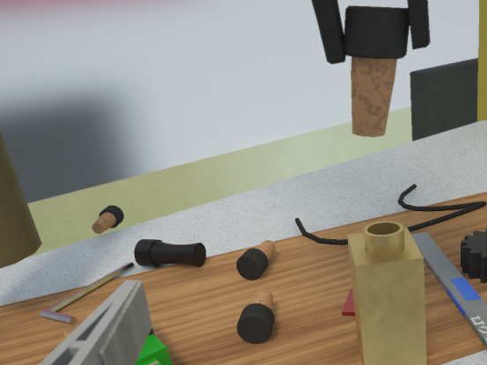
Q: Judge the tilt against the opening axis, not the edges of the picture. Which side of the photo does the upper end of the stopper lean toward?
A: The right.

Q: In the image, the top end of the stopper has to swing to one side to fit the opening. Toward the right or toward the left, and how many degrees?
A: Toward the left, 9°

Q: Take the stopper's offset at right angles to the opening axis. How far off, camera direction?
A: 45 mm too close to the camera.

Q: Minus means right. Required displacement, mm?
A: -3 mm
